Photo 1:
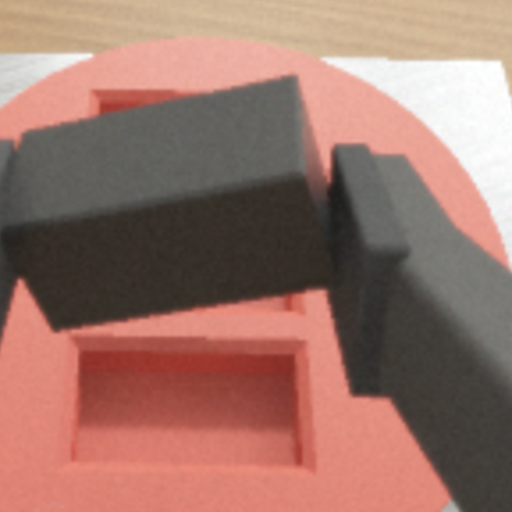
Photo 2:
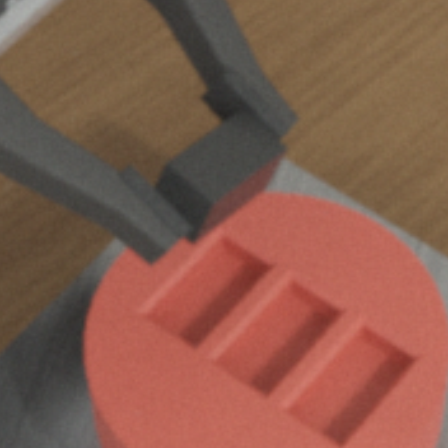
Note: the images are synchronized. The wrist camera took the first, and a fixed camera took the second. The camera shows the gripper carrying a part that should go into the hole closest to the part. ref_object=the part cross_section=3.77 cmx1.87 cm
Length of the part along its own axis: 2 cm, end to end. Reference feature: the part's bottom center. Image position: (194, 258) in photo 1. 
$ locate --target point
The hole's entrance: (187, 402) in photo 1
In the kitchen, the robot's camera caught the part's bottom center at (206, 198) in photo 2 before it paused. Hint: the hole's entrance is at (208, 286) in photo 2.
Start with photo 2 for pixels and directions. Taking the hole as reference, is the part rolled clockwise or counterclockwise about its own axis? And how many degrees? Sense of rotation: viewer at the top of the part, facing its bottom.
0 deg
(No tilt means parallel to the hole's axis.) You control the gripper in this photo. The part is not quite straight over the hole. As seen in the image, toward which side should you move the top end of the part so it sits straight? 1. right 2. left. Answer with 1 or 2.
2
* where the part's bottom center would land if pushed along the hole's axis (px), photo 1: (187, 395)
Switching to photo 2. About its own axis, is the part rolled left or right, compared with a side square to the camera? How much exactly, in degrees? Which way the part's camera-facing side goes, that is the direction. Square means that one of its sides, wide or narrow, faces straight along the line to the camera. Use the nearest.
19 deg left
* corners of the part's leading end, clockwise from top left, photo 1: (75, 233), (324, 187), (335, 287), (59, 331)
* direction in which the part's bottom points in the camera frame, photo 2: [-0.34, 0.63, 0.70]
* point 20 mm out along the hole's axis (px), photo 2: (206, 249)
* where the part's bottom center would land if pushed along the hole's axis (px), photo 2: (211, 287)
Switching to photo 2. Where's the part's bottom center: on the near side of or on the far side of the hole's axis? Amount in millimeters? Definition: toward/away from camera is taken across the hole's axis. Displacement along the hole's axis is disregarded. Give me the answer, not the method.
0.7 mm to the near side
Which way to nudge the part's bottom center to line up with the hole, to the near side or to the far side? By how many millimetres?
0.7 mm to the far side
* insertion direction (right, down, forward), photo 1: [-0.01, 0.62, 0.78]
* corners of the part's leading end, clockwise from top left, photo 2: (147, 206), (220, 154), (263, 190), (191, 245)
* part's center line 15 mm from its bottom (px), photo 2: (223, 165)
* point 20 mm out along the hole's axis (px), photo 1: (190, 352)
